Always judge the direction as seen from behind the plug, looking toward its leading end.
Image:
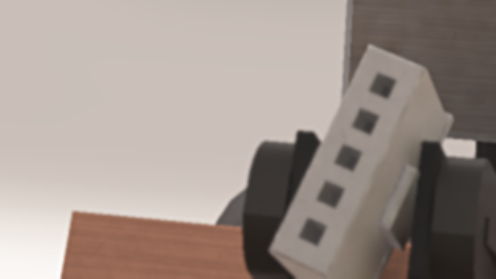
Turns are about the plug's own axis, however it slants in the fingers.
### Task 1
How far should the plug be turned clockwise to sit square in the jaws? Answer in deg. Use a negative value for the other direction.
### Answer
19
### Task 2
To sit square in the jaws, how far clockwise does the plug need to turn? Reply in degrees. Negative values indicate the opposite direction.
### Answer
19
